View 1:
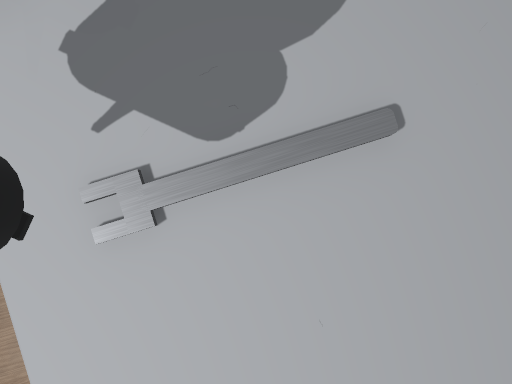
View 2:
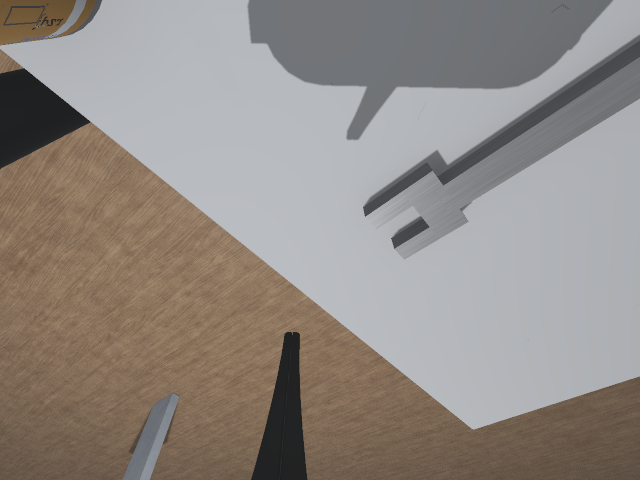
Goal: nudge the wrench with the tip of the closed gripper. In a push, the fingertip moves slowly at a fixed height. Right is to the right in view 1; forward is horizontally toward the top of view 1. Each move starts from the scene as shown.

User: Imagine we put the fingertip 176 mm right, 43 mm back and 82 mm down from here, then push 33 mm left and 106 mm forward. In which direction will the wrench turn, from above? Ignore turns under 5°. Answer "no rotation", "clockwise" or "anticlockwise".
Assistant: anticlockwise

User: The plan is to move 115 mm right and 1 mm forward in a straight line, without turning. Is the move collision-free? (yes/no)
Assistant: yes

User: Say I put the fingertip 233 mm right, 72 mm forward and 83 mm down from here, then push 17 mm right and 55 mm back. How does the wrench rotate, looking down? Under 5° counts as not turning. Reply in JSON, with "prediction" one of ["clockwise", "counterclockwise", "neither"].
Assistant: {"prediction": "clockwise"}

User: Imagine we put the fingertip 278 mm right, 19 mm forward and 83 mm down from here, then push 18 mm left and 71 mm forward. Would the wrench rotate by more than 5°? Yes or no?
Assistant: Yes

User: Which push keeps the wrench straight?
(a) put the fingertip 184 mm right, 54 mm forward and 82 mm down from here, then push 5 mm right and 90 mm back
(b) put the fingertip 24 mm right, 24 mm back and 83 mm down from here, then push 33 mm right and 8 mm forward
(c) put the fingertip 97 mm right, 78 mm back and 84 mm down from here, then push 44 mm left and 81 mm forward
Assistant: (b)

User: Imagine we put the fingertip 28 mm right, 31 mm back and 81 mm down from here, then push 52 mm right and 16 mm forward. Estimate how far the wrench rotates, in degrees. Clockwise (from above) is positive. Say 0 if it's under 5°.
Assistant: 0

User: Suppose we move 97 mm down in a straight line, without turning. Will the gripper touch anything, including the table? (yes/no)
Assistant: yes

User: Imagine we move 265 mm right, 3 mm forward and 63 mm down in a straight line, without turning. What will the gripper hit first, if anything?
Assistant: Nothing

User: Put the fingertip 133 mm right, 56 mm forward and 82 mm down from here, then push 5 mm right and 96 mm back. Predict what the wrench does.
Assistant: It slides, and turns counterclockwise by about 20° (seen from above).

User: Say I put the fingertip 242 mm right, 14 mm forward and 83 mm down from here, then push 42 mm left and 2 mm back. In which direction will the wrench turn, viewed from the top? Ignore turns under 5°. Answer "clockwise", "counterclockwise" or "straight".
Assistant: straight

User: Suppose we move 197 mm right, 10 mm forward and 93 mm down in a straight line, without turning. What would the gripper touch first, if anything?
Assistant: The wrench

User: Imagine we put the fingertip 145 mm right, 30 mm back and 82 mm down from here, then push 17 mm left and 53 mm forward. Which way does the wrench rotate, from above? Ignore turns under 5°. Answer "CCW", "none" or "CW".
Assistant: CW
